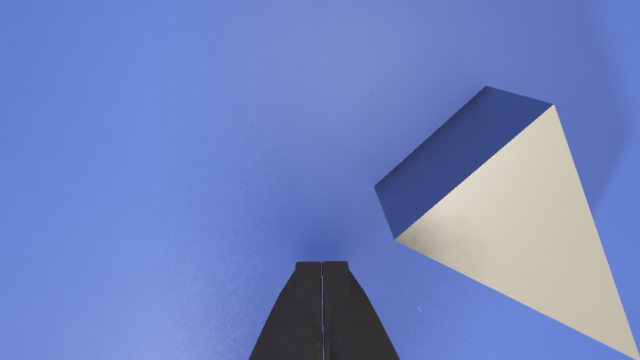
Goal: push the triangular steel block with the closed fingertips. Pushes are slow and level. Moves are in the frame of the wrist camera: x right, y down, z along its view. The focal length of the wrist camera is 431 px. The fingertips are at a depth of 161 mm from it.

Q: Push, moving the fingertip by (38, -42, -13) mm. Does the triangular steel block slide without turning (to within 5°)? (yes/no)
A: no
